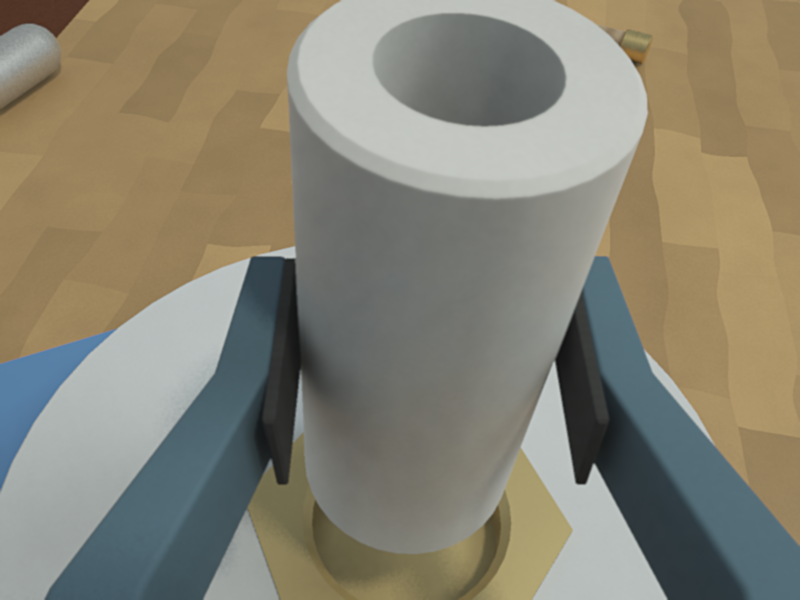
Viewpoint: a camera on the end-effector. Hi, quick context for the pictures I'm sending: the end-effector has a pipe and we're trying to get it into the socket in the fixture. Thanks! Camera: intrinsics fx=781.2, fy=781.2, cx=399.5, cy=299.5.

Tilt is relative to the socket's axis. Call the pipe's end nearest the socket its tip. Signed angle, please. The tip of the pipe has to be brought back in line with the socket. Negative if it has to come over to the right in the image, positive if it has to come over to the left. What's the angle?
-2°

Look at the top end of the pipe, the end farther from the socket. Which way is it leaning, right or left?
Right

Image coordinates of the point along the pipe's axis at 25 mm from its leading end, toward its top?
[418, 385]

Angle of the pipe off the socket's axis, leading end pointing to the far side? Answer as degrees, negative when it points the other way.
+1

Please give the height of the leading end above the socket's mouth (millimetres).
25 mm

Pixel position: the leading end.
[406, 455]

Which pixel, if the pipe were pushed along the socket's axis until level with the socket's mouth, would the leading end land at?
[402, 512]

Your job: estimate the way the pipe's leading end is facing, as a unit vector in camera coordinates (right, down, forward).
[-0.07, 0.64, 0.77]

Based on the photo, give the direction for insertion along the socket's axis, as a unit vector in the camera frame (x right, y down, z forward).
[-0.03, 0.66, 0.75]
